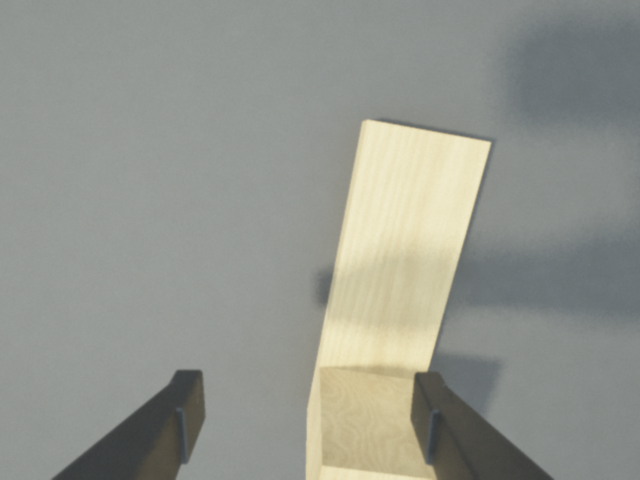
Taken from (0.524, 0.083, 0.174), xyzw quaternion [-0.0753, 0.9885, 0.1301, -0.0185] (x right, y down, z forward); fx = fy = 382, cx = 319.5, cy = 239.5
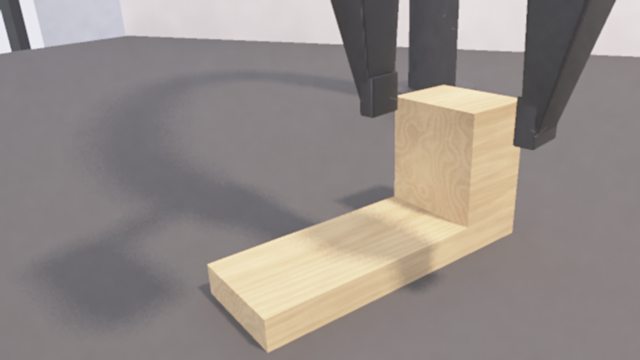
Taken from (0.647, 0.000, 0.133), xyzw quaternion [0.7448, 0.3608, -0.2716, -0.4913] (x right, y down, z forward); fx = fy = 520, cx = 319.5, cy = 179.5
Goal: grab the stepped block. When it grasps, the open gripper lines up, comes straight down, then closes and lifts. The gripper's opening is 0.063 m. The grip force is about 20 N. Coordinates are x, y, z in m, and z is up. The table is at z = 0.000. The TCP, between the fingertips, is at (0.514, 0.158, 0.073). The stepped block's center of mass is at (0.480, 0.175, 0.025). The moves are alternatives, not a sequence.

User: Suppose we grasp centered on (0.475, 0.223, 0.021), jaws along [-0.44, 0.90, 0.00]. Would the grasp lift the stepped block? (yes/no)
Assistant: no

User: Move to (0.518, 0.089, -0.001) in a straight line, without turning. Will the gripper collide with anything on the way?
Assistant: Yes.

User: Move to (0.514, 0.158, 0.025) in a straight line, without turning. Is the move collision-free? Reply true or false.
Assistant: true

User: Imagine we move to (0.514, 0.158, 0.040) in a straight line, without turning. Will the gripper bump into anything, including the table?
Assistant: No.
